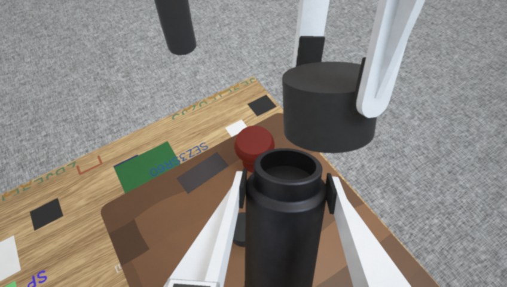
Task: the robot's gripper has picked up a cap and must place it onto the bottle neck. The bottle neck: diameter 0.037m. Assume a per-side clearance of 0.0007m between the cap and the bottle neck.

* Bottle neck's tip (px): [288, 164]
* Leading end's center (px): [327, 130]
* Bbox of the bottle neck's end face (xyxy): [255, 148, 321, 182]
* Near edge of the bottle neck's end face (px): [284, 182]
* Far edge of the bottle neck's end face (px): [291, 148]
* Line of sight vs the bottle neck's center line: 59°
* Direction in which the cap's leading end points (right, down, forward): [0.07, 0.86, 0.51]
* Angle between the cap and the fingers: 9°
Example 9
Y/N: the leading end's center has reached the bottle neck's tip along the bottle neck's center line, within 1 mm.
No
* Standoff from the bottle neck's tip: 24.9 mm
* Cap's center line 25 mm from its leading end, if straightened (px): [335, 79]
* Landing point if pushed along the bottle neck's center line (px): [321, 173]
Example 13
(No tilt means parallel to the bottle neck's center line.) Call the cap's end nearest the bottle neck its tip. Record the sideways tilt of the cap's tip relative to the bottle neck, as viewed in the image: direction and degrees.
Right, 5°
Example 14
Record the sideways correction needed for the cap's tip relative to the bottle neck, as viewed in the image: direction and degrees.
Left, 5°
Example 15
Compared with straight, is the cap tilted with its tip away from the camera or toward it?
It's tilted with its tip away from the camera.
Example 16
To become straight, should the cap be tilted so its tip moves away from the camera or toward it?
It should be tilted so its tip moves toward the camera.
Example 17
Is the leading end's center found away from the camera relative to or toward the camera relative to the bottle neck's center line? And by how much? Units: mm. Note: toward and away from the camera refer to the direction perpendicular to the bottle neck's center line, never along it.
Toward, 5.5 mm
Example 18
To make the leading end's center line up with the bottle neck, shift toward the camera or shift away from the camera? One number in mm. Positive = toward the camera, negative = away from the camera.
-5.5
